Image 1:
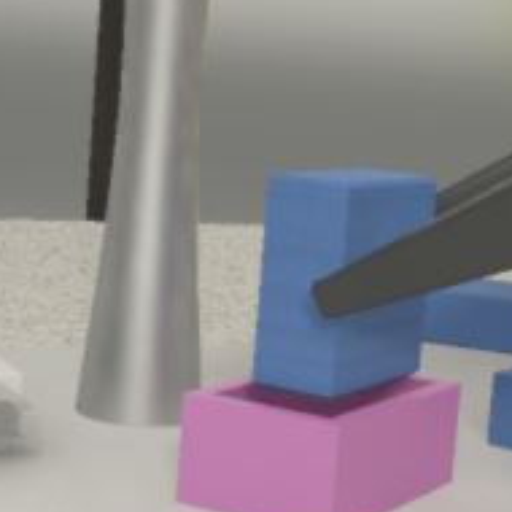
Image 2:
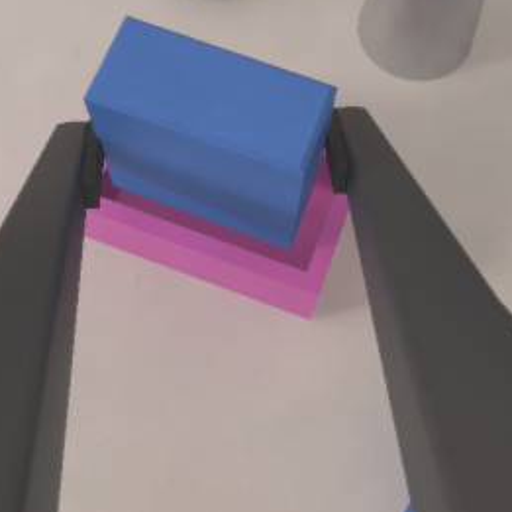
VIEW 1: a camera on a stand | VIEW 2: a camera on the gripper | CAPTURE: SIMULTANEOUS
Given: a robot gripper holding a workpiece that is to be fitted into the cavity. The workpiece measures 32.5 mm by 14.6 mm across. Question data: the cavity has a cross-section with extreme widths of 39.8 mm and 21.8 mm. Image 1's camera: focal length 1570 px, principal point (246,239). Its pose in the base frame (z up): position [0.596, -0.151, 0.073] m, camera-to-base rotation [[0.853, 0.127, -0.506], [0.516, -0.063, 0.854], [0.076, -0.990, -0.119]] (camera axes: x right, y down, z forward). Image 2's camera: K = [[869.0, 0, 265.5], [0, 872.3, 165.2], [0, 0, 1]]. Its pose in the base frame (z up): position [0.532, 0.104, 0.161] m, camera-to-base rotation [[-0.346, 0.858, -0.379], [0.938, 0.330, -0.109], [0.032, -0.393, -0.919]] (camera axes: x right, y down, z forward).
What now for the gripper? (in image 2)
It's lined up and straight, so push it straight in.

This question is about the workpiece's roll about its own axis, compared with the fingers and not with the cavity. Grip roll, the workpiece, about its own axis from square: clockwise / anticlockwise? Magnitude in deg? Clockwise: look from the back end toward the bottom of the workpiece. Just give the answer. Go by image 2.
clockwise, 25 degrees
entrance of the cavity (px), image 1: (329,387)
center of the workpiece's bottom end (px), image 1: (338,380)
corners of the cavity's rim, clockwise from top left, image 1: (210,393), (327,361), (437,382), (330,418)
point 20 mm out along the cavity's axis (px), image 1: (339,270)
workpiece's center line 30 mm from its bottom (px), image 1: (354,202)
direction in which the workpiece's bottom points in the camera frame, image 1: [-0.08, 0.99, 0.12]
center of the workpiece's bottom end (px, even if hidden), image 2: (216,182)
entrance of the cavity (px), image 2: (221,178)
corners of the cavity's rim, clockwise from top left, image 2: (143,91), (346,162), (306,272), (93,194)
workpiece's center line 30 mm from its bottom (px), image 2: (212,104)
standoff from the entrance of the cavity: 1.6 mm
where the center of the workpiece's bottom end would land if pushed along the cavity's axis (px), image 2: (216,186)
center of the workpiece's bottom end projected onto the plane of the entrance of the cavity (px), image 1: (337,389)

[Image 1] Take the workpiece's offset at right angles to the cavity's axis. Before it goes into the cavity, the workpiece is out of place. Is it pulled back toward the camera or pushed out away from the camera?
Pulled back
